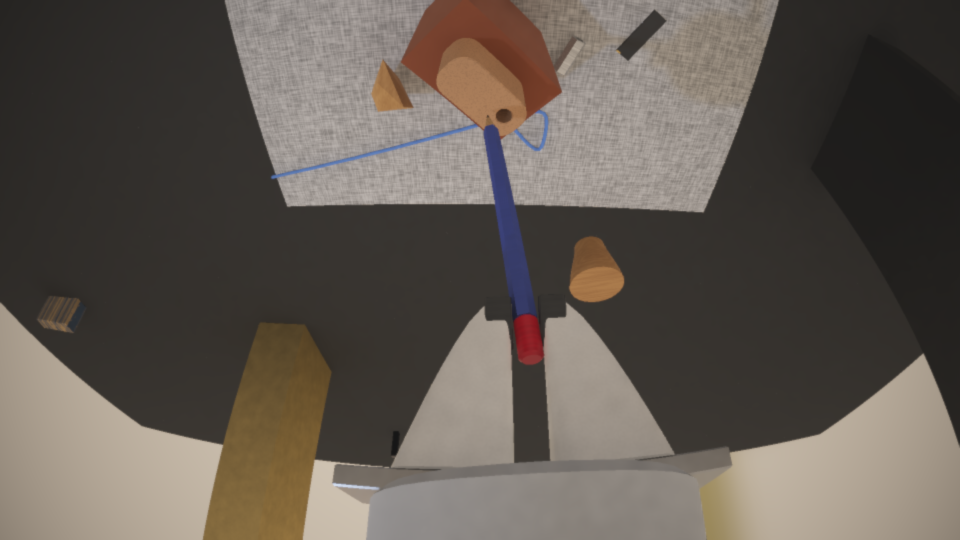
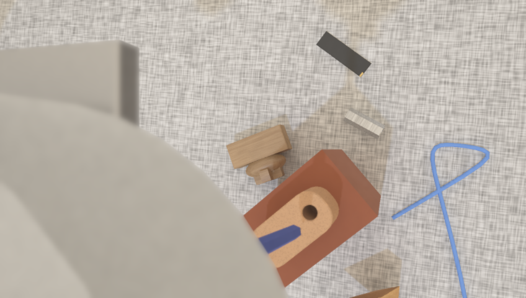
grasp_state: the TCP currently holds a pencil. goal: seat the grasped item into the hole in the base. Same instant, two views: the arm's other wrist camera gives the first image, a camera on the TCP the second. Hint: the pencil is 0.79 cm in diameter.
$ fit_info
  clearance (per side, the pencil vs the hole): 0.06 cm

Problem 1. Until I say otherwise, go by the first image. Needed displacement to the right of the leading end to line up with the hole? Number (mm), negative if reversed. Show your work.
Leading end at (487, 115), hole at (504, 116)
Gap along the axis ≈ 5.8 mm
Pushed straight in, it lands at (487, 110)
Its miss has a component of 16.1 px to the left
Scale that way ≈ 1.8 px/mm
Offset = 16.1 / 1.8 = 8.9 mm
So: 8.9
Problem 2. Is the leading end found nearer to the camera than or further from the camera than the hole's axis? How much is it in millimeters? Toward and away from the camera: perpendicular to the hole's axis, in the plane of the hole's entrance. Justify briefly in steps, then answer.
The first image: leading end at (487, 115), hole at (504, 116)
The second image: leading end at (300, 229), hole at (309, 212)
Let g be the gap along the axis, d the offset away from the first image's camera, and s the offset to the right in the first image
s ≈ -9.0 mm
In the first image it looks -1.0 mm out along the axis: 0.48 g + 0.88 d + 0.03 s = -1.0
In the second image it looks 10.1 mm out along the axis: 0.23 g - 0.72 d - 0.65 s = 10.1
Solving: g = 5.9 mm, d = -4.0 mm
So: 4.0 mm nearer
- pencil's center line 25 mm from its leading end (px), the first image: (492, 138)
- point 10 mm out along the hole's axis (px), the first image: (504, 125)
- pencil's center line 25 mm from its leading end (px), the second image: (291, 233)
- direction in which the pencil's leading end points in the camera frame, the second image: [0.28, 0.09, 0.95]
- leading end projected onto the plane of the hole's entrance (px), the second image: (302, 227)
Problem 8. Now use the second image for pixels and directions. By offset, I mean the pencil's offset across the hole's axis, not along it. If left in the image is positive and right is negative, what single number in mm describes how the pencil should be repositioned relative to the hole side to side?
-4.3 mm
